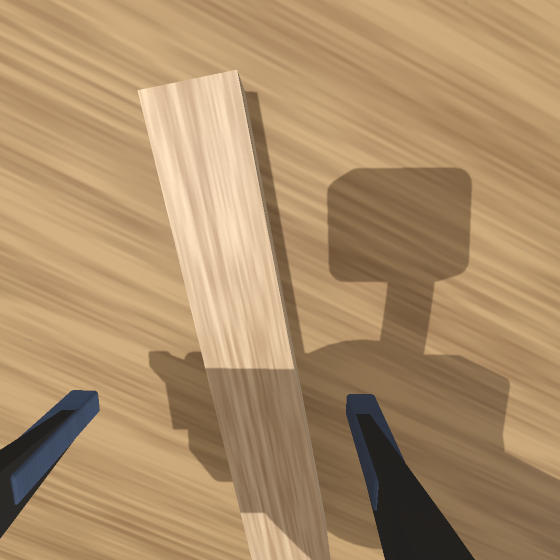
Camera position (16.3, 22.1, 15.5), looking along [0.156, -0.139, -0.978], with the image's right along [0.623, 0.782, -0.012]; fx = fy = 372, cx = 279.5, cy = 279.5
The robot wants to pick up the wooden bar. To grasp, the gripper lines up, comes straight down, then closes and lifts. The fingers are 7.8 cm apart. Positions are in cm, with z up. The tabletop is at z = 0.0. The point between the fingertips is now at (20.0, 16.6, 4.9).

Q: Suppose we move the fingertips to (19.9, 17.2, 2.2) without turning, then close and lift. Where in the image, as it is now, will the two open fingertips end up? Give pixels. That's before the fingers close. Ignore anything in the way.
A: (143, 354) and (346, 357)

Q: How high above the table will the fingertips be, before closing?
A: 2.2 cm

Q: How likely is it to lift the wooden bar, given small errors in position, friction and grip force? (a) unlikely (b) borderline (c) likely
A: b

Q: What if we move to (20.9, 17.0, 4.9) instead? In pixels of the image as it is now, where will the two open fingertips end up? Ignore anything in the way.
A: (128, 416) and (372, 420)

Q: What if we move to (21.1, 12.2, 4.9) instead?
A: (28, 498) and (258, 501)
